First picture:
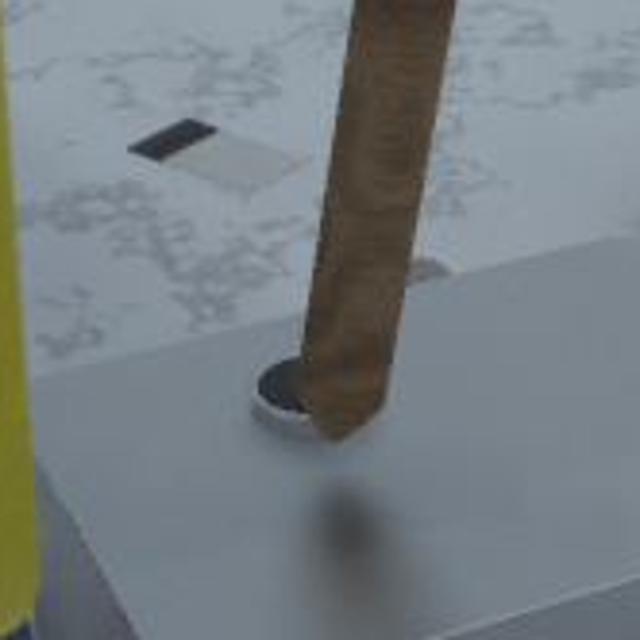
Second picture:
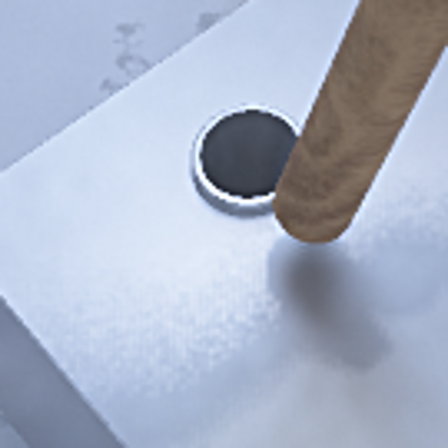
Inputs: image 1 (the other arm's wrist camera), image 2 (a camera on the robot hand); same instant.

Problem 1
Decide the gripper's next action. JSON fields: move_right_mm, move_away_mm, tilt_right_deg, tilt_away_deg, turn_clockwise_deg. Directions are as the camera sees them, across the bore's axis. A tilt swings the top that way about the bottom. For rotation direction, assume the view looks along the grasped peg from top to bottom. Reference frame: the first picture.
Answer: {"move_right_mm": -2.2, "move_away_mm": 13.9, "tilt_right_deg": -10, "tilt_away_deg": 5, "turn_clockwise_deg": 0}
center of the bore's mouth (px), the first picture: (312, 383)
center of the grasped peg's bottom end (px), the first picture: (333, 436)
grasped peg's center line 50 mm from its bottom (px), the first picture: (392, 79)
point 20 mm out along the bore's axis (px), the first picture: (305, 245)
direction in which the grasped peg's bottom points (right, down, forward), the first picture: [-0.15, 0.84, 0.52]
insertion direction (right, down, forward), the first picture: [0.03, 0.89, 0.46]
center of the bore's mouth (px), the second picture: (250, 153)
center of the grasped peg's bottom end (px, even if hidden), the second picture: (302, 228)
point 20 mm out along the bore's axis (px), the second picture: (254, 70)
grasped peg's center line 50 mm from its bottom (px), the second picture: (408, 11)
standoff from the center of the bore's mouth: 0.9 mm
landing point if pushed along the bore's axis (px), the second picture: (301, 232)
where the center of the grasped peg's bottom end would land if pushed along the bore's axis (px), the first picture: (333, 442)
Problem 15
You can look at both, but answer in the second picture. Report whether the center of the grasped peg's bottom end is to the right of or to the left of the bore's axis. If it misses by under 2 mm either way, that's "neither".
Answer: right
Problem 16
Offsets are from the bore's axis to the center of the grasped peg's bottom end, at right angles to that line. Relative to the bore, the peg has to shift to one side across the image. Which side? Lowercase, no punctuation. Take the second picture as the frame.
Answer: left
